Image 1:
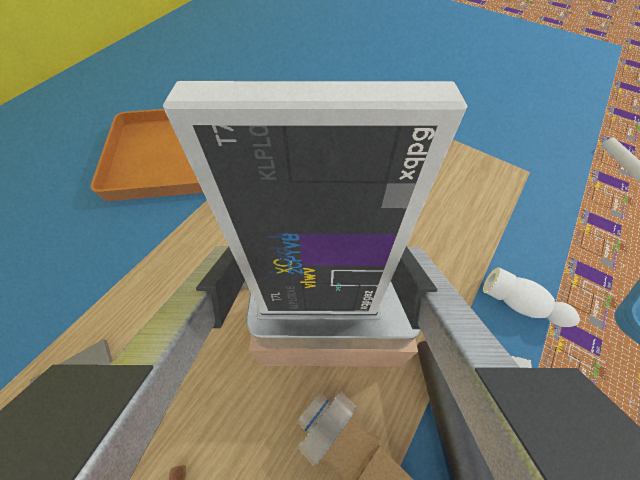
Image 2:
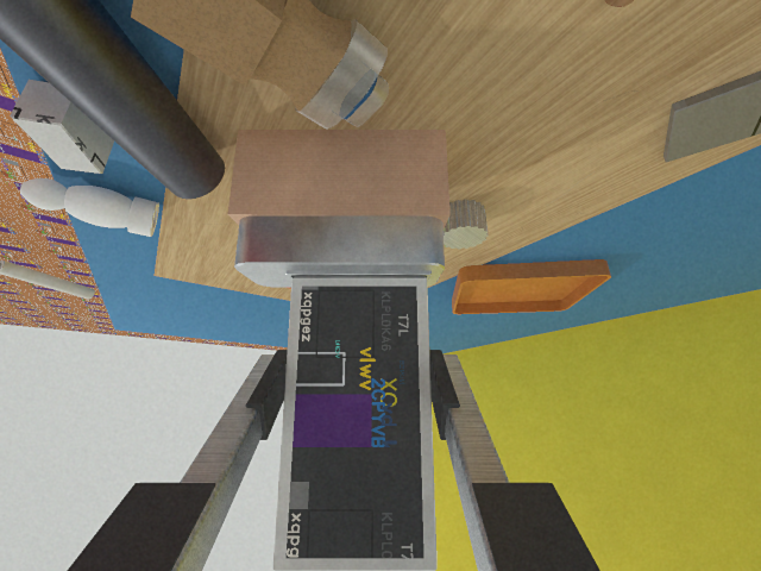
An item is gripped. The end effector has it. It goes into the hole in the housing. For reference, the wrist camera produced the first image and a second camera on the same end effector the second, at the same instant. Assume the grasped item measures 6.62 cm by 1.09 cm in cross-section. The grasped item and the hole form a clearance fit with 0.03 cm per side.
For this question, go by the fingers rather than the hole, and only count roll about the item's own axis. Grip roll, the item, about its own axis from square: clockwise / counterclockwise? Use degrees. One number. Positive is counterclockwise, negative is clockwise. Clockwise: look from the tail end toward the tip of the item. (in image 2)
0
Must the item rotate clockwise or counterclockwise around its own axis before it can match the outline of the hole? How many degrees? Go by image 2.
0°
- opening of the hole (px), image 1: (319, 305)
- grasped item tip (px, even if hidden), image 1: (318, 305)
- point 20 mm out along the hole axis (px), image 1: (318, 290)
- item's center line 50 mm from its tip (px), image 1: (317, 260)
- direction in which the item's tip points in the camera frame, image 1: [0.00, 0.58, 0.82]
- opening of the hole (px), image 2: (359, 278)
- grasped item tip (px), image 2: (360, 278)
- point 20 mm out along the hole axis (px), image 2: (358, 318)
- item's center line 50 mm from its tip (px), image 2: (358, 382)
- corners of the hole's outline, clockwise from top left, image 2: (289, 275), (427, 275), (424, 281), (295, 281)
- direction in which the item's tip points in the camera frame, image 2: [0.00, -0.97, 0.24]
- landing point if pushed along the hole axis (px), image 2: (360, 278)
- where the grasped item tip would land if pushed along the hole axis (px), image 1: (318, 305)
